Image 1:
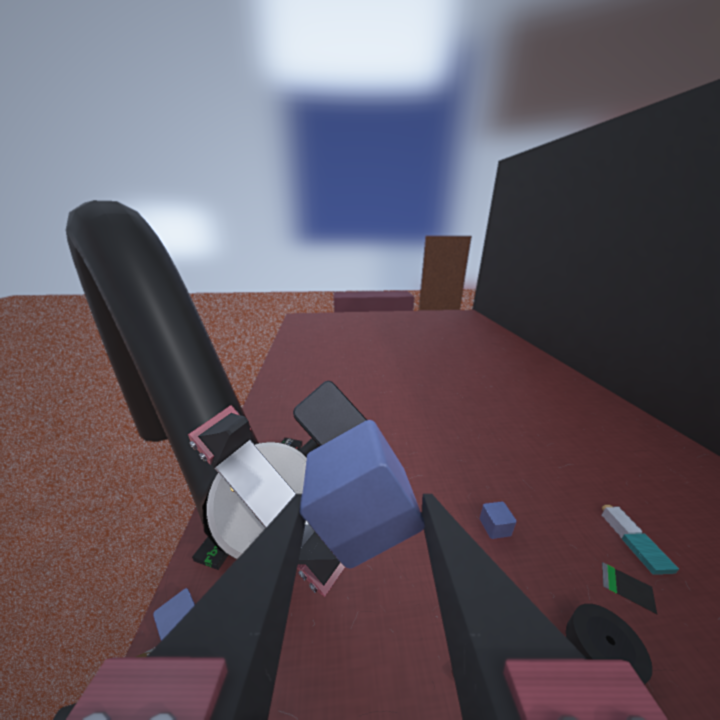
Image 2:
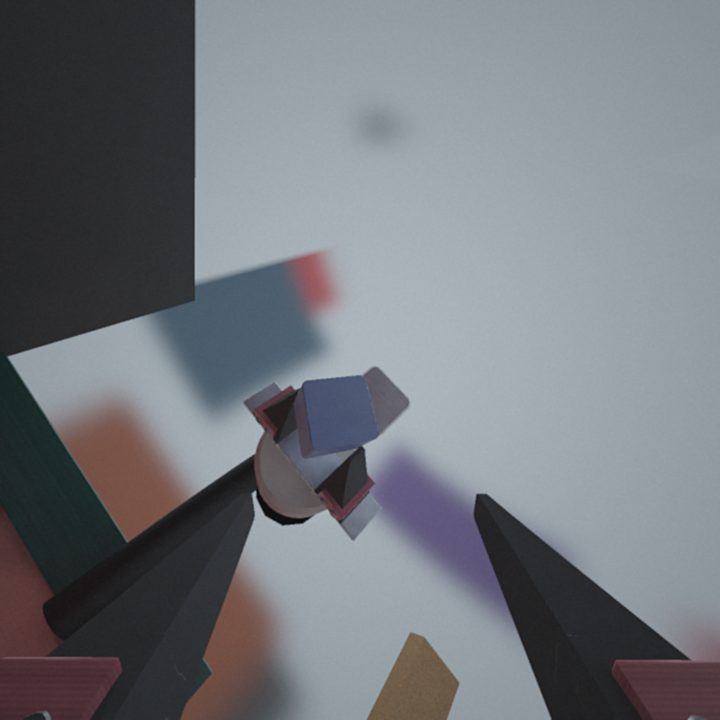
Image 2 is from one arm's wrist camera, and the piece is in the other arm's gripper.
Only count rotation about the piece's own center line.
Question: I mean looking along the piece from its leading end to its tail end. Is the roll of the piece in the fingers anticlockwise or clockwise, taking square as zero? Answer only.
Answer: clockwise

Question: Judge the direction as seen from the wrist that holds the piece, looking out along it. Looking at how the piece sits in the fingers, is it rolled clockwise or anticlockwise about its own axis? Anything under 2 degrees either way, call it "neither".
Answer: anticlockwise

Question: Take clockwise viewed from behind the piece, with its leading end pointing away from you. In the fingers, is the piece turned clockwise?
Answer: no

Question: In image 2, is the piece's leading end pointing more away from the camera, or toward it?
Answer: toward
